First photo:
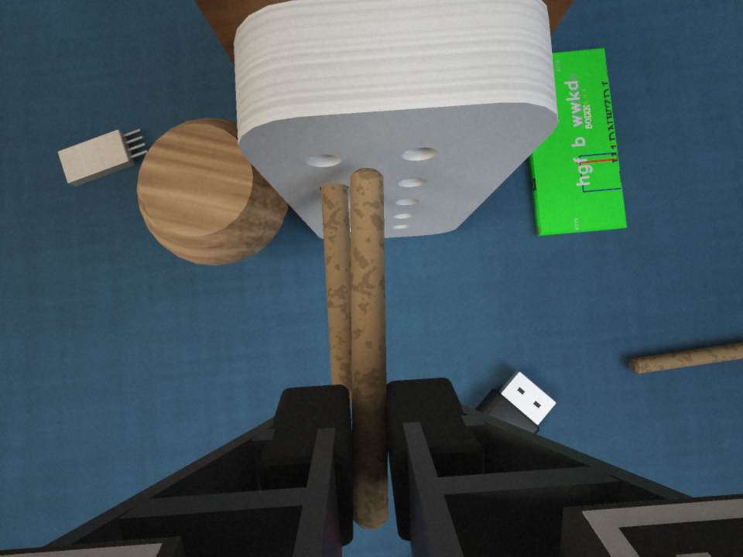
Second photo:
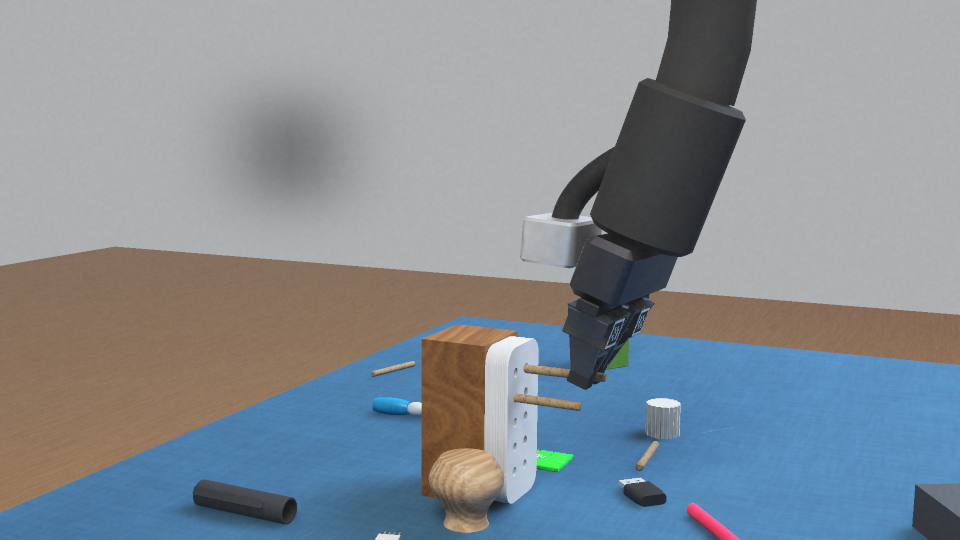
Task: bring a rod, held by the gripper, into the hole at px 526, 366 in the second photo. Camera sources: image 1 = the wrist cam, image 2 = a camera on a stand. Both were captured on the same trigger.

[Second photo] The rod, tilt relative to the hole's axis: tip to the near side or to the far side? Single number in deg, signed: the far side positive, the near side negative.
3.1

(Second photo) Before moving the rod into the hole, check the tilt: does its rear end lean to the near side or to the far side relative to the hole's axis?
near side

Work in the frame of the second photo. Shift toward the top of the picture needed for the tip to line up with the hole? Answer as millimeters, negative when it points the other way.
1

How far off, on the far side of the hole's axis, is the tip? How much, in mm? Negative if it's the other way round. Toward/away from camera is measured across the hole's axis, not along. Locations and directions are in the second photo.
-8

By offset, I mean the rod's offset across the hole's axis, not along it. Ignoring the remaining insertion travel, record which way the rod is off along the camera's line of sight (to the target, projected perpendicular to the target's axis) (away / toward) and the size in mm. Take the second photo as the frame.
Toward, 8 mm

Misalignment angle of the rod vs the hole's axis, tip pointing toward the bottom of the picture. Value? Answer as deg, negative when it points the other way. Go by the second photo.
0.7
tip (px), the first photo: [366, 171]
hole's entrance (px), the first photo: [419, 154]
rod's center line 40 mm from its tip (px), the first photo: [370, 465]
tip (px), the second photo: [524, 368]
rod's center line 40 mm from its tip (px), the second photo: [593, 376]
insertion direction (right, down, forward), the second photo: [-0.90, -0.08, 0.43]
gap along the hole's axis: 2 mm
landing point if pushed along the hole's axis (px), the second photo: [520, 368]
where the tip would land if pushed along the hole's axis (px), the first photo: [365, 155]

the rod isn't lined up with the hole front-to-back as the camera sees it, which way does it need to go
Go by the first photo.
back, away from the camera
